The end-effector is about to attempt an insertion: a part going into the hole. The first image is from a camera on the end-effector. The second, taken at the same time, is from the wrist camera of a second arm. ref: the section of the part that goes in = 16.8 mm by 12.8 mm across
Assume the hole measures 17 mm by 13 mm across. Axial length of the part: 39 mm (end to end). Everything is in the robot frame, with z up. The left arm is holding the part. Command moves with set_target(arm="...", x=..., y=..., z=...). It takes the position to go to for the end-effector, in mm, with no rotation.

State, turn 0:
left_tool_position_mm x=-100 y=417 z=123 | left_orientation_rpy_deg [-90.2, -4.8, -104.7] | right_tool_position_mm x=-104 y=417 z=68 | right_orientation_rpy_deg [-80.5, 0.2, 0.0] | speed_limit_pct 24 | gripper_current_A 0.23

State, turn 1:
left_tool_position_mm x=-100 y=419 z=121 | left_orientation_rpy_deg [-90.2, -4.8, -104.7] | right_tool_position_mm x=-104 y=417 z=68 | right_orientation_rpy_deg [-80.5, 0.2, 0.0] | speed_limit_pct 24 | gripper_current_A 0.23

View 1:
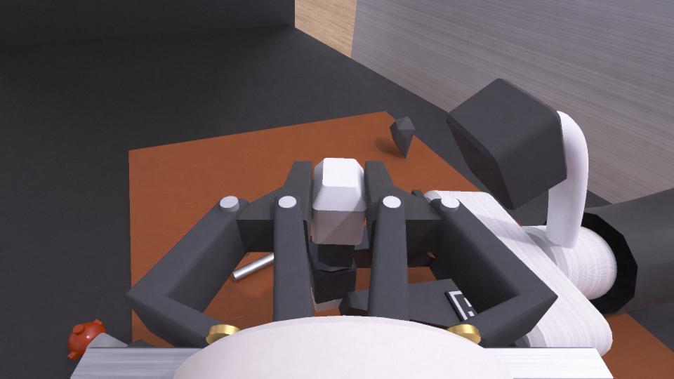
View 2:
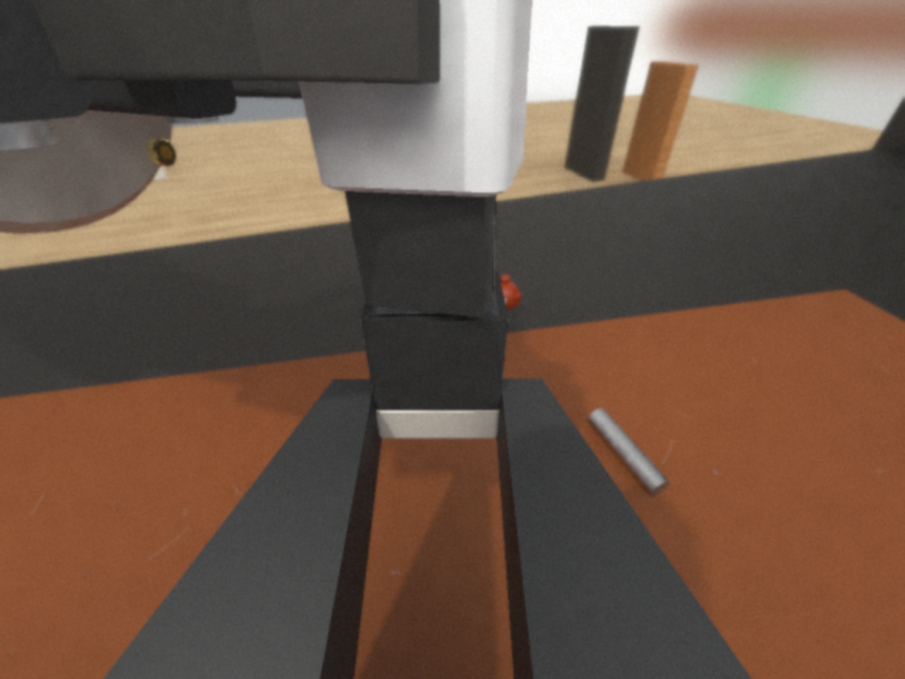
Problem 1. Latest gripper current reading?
0.23 A

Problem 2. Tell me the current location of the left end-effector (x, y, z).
x=-100 y=419 z=121

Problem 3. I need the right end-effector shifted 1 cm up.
set_target(arm="right", x=-104, y=417, z=78)
